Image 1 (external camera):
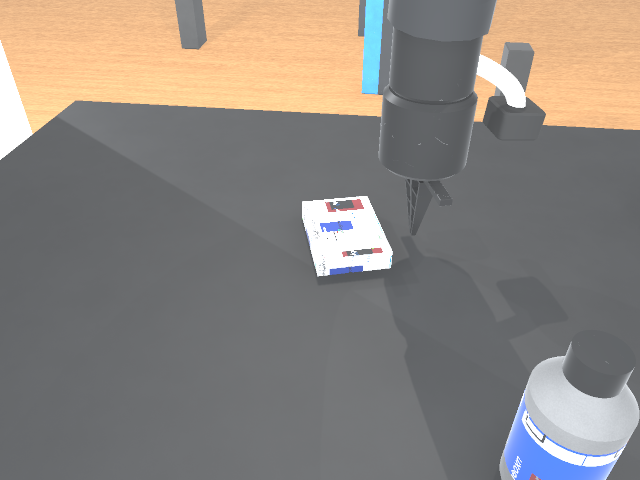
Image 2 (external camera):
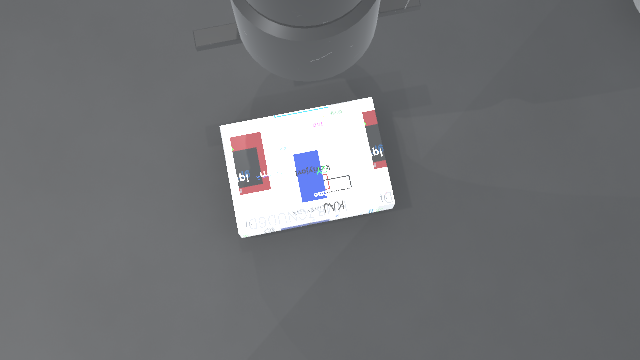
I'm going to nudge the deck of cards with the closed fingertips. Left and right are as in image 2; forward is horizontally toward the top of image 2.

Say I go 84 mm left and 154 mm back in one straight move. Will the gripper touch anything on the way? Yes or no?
Yes
